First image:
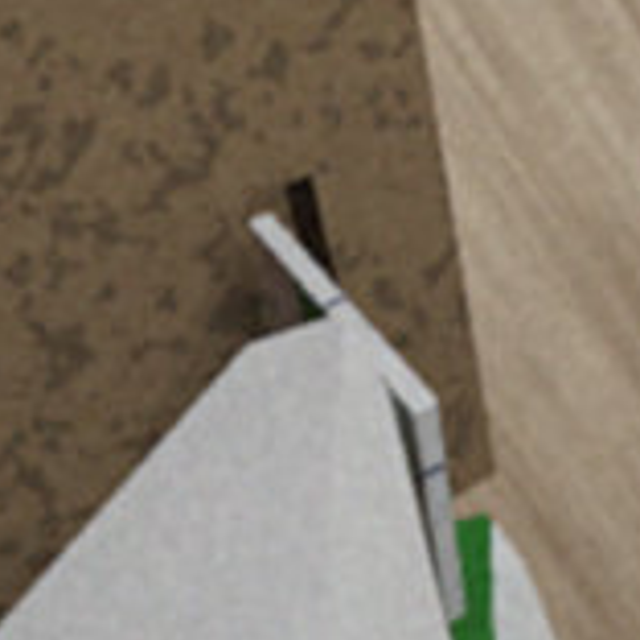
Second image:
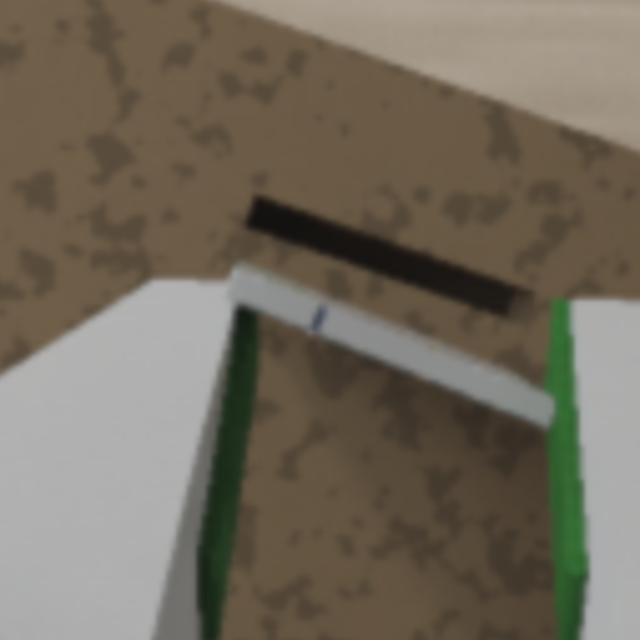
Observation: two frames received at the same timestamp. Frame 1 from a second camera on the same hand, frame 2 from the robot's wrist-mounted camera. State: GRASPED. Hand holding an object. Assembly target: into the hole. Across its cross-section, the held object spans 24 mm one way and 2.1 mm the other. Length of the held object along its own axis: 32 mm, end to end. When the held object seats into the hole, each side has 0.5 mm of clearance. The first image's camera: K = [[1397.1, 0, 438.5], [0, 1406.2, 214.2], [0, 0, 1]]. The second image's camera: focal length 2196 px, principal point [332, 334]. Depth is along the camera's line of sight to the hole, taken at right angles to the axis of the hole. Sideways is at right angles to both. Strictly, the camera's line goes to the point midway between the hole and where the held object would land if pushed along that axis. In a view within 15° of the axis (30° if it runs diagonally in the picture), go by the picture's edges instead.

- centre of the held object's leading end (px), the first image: [280, 319]
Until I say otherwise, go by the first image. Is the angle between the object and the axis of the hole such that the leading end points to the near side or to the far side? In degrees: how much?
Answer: far side, 1.5°
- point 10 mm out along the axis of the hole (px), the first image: [371, 331]
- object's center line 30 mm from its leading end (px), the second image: [391, 347]
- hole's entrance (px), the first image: [322, 281]
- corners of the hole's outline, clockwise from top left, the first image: [283, 185], [311, 172], [357, 367], [332, 380]
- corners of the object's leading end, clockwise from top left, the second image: [239, 260], [509, 371], [499, 394], [229, 283]
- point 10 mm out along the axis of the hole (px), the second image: [400, 258]
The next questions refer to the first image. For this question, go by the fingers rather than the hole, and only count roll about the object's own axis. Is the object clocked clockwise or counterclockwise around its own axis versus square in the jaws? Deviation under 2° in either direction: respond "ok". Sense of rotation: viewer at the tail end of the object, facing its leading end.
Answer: clockwise
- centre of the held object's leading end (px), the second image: [370, 327]
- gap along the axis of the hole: 2.2 mm
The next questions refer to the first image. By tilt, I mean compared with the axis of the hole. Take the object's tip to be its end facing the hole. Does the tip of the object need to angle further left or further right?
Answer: Further left
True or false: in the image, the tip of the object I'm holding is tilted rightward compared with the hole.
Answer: True
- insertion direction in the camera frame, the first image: [-0.52, -0.44, 0.73]
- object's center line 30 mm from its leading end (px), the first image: [429, 504]
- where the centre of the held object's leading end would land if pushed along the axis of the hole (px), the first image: [270, 308]
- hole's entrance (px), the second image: [390, 259]
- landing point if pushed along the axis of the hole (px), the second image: [368, 327]
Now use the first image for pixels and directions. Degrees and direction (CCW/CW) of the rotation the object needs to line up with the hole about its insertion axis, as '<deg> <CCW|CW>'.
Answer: 3.0 CCW
